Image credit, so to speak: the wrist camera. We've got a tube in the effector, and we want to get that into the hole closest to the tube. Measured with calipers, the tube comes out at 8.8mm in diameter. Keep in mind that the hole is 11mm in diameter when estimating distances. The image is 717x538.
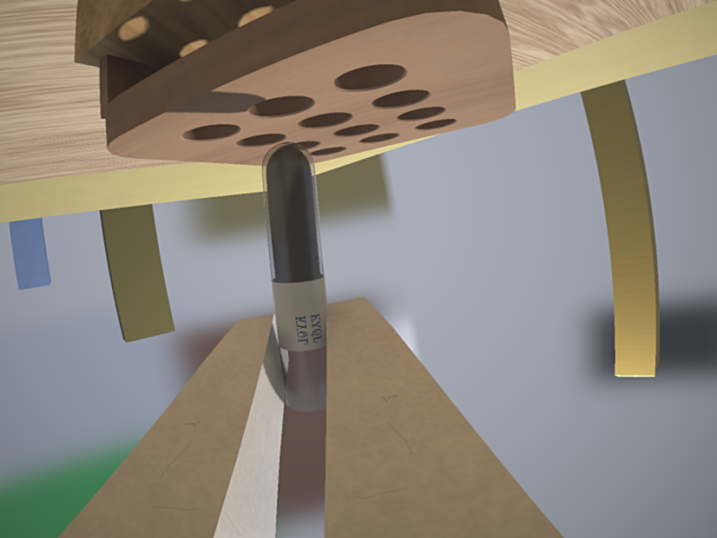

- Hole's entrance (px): (281,107)
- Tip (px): (286,142)
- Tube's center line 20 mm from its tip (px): (296,263)
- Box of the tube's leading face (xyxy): [274, 140, 298, 144]
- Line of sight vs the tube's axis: 80.4 deg
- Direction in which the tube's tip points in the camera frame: [-0.09, -1.00, 0.00]
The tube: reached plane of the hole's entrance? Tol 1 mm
No
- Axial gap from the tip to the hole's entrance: 6 mm
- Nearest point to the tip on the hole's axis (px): (286,142)
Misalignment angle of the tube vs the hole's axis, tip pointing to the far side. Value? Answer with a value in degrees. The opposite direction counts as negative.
-2.4
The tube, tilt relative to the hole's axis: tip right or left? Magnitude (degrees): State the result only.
Right, 4.8 deg
